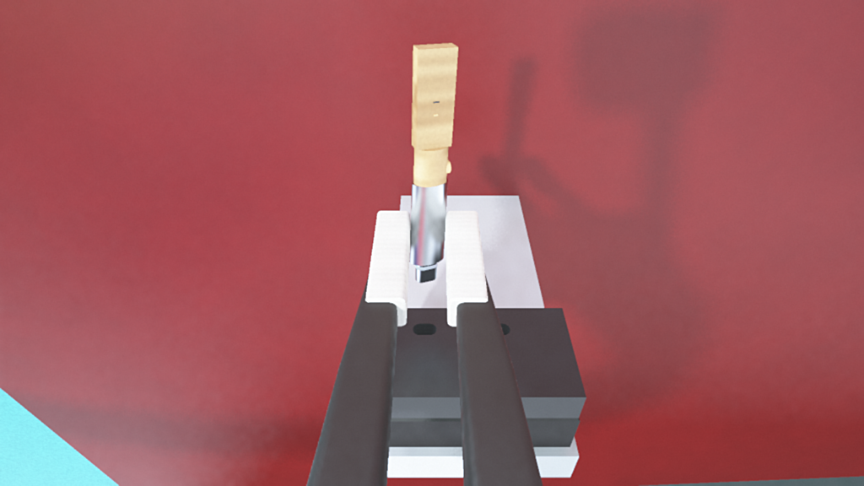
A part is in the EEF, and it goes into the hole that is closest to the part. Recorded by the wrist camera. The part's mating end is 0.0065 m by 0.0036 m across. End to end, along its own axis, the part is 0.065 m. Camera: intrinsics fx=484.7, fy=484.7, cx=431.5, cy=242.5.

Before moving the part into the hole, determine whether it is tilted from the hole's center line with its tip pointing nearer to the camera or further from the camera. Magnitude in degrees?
Nearer, 5°
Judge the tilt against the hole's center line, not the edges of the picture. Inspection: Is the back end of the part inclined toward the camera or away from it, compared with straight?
The back end is inclined 5° away from the camera.
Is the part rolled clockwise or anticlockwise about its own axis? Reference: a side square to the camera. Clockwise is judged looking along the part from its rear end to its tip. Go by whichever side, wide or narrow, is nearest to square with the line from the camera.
Anticlockwise
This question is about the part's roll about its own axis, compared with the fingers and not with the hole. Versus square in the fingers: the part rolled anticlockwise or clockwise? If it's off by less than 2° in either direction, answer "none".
Anticlockwise
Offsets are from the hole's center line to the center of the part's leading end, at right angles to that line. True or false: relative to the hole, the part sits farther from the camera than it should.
True
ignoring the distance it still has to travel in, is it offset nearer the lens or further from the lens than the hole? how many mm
further from the lens, 5 mm
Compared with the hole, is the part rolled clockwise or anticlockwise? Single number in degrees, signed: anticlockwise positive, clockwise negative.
+21
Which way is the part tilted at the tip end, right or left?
Left
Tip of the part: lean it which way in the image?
Right
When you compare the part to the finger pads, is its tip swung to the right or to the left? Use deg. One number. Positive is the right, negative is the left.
-2
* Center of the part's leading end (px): (425, 278)
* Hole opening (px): (424, 329)
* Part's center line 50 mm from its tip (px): (432, 113)
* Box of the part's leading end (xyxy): [415, 273, 436, 283]
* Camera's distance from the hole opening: 15.2 cm
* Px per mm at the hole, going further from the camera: 2.6
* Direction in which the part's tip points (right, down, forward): [-0.04, 0.81, 0.59]
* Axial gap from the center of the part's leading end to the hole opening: 18 mm
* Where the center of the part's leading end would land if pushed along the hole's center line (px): (426, 317)
